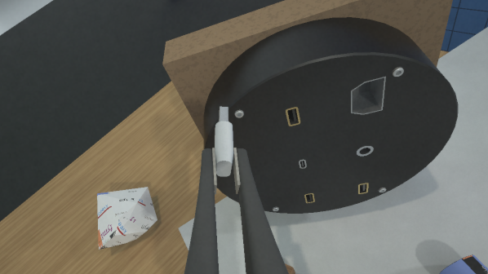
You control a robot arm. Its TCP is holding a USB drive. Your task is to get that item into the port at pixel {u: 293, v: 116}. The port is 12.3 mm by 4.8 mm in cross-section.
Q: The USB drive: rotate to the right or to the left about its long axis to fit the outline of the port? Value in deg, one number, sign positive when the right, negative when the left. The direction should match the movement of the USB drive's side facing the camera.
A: -21

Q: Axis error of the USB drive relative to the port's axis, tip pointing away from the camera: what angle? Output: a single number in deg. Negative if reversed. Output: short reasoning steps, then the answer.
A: If it were straight, the USB drive would be seen about 43° from end-on
It's seen about 43° from end-on
Its rear end leans 43 - 43 = 0°
=> 0

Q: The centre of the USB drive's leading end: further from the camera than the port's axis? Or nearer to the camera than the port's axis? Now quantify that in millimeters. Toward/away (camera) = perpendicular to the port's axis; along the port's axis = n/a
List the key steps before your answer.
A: Tip at (223,115), port at (293,116)
Gap along the axis ≈ 8.6 mm
Pushed straight in, it lands at (222,104)
Its miss has a component of 25.9 px nearer to the camera
Scale that way ≈ 1.3 px/mm
Offset = 25.9 / 1.3 = 19.9 mm
=> Nearer, 19.9 mm
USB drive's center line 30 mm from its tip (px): (223,159)
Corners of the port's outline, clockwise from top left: (287,110), (295,108), (298,123), (290,125)
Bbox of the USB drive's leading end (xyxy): [218, 106, 228, 123]
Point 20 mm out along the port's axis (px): (300,143)
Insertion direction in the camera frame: [-0.01, -0.75, 0.66]
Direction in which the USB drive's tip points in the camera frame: [0.03, -0.74, 0.67]
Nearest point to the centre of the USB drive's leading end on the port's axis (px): (296,127)
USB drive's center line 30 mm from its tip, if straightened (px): (226,159)
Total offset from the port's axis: 41.8 mm
